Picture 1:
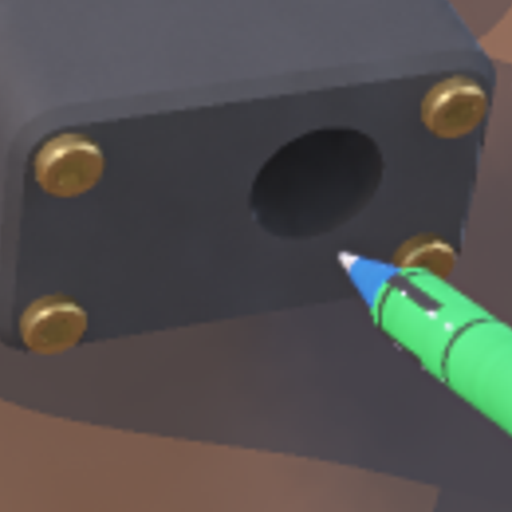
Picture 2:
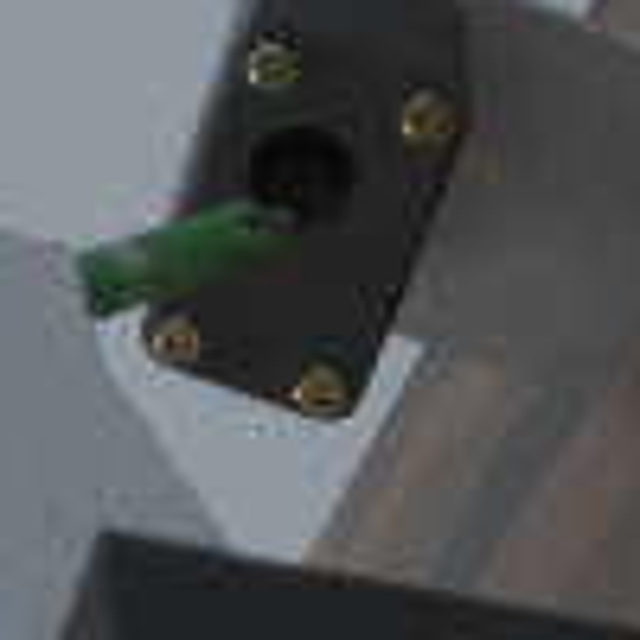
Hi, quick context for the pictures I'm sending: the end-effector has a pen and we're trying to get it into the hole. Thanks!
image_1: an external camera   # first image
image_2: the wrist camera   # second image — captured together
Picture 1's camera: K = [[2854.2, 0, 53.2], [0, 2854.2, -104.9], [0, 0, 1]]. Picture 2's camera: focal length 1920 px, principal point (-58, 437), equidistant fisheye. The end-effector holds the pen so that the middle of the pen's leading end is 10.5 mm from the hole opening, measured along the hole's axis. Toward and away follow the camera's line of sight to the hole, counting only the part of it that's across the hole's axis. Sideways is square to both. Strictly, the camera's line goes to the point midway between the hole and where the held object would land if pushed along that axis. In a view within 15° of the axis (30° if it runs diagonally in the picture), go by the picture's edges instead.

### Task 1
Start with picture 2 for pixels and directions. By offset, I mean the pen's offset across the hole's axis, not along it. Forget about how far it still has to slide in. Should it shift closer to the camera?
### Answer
Yes
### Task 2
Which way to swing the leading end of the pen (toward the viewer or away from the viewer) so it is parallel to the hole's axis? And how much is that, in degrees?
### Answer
Toward, 6 degrees
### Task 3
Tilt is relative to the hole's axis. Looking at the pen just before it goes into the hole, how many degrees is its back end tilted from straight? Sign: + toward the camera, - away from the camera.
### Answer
+6°
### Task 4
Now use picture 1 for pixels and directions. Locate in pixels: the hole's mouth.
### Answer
(316, 183)
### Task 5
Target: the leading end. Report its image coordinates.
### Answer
(343, 257)
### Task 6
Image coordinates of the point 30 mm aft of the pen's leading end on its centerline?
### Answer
(505, 377)
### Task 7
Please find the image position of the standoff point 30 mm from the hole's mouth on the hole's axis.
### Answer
(443, 395)
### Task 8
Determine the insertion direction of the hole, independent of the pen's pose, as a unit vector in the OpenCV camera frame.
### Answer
[-0.31, -0.56, 0.77]
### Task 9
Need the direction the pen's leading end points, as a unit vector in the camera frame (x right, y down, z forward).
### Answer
[-0.37, -0.23, 0.90]
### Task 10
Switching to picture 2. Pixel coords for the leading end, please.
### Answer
(291, 217)
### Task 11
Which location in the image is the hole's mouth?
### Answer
(301, 179)
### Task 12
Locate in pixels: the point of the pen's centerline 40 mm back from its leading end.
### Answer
(142, 268)
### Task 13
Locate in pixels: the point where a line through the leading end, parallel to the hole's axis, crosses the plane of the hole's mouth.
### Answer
(298, 190)
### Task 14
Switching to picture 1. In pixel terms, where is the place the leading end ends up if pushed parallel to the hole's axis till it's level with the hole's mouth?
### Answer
(302, 187)
